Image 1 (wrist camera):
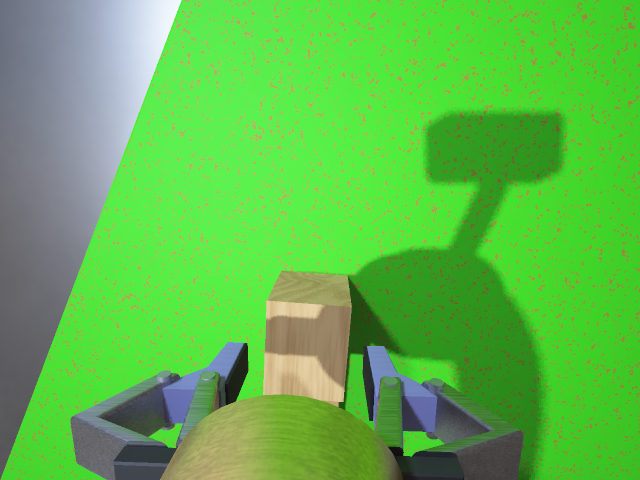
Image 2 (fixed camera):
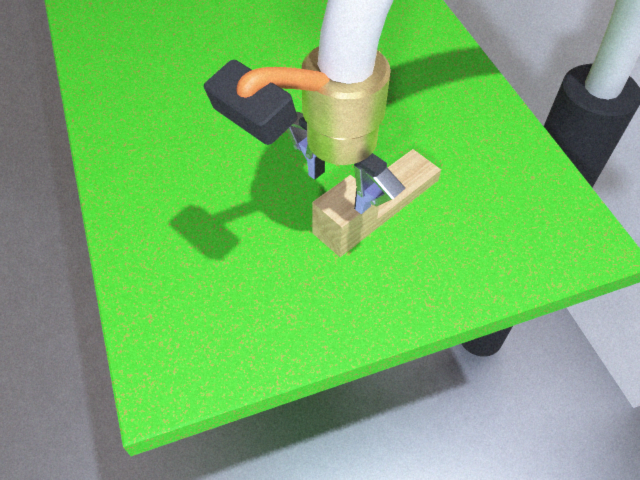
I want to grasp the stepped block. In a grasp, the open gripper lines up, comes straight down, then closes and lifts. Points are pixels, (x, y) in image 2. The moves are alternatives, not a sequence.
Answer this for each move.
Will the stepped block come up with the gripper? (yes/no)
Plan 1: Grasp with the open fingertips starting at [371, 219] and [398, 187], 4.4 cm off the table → no
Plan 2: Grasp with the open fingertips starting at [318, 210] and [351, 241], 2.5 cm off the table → yes
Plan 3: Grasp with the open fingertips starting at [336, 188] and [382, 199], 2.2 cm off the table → no
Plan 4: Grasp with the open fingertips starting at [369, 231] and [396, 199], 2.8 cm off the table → no
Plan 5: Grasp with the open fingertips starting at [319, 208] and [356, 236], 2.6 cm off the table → yes
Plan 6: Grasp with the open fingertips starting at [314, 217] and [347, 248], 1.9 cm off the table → yes
